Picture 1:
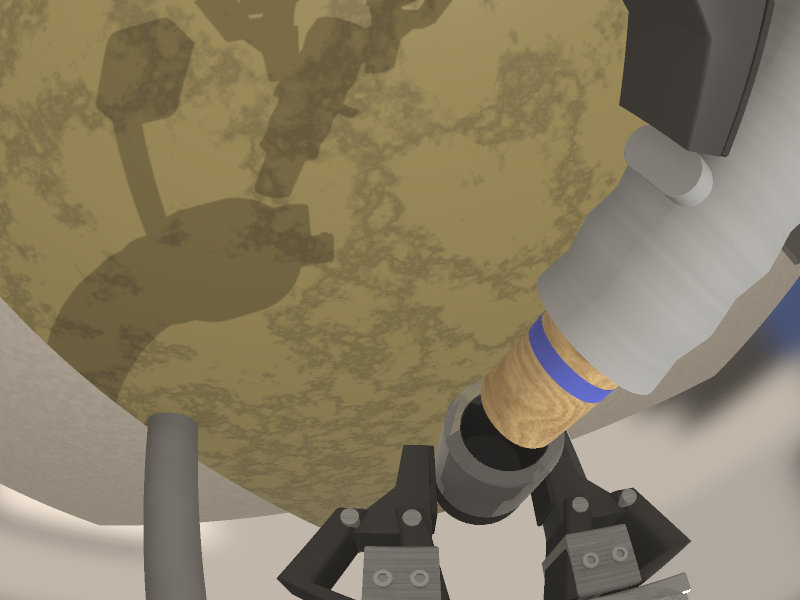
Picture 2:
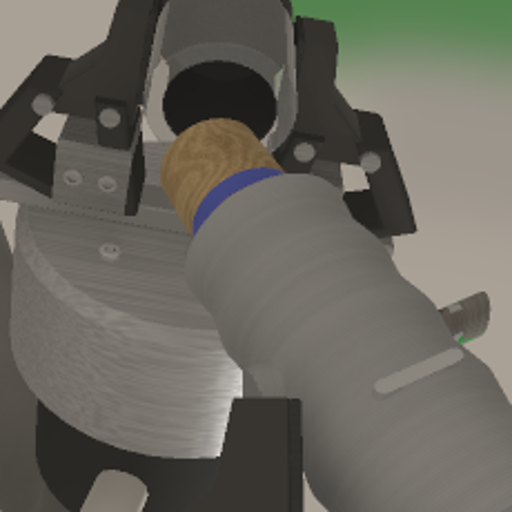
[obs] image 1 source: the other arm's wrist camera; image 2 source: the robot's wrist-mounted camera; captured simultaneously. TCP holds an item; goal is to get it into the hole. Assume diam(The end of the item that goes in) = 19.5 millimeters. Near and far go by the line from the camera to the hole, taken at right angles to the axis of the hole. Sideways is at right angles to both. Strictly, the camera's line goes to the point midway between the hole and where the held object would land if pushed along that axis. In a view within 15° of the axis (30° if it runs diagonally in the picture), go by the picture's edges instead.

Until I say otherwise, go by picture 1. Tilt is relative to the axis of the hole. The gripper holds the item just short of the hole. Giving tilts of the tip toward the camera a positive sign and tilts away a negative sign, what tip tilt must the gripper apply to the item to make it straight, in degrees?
-19°
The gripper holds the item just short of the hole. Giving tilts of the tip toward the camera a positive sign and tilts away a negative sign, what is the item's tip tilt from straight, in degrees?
+19°
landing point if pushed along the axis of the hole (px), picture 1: (502, 438)
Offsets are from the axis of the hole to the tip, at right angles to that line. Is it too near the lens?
Yes
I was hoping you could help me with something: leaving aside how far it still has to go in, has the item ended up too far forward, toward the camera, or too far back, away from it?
forward
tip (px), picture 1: (517, 410)
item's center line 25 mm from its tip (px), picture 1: (600, 329)
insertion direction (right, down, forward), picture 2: [0.01, -0.58, 0.82]
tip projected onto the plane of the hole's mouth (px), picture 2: (211, 118)
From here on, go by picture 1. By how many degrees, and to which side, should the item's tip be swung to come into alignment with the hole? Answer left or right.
18 degrees, right
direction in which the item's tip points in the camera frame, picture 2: [-0.43, -0.50, 0.75]
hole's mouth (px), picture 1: (506, 428)
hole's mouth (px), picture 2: (219, 108)
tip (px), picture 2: (207, 161)
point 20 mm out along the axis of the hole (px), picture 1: (529, 381)
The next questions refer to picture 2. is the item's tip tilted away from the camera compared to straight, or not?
yes
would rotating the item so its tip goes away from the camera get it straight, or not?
no
